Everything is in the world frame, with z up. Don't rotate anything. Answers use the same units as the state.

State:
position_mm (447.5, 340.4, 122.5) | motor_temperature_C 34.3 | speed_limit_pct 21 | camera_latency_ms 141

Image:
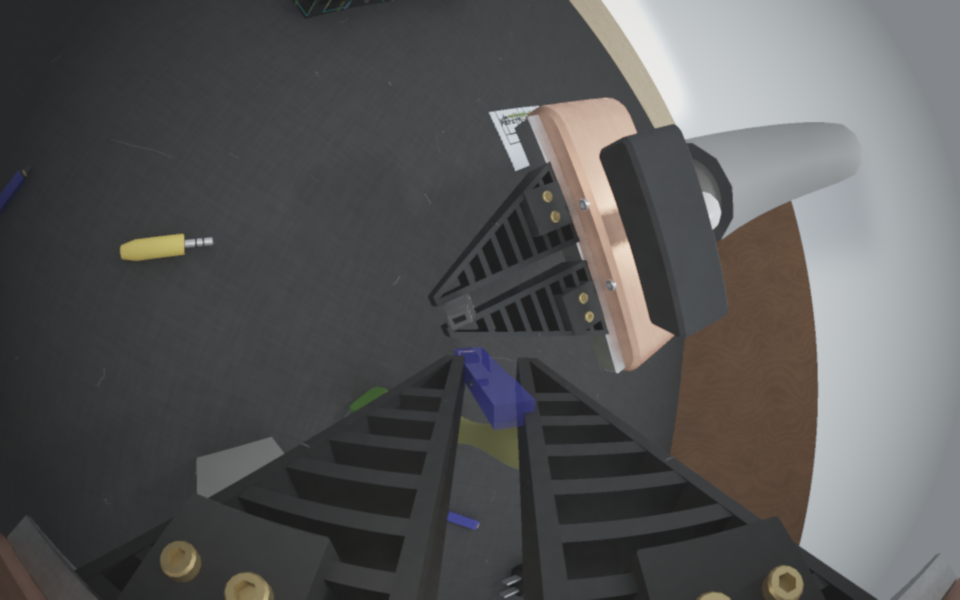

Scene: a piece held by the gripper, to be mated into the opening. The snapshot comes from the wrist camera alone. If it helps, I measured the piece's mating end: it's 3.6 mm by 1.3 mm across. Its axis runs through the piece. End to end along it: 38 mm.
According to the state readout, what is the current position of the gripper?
(447.5, 340.4, 122.5)
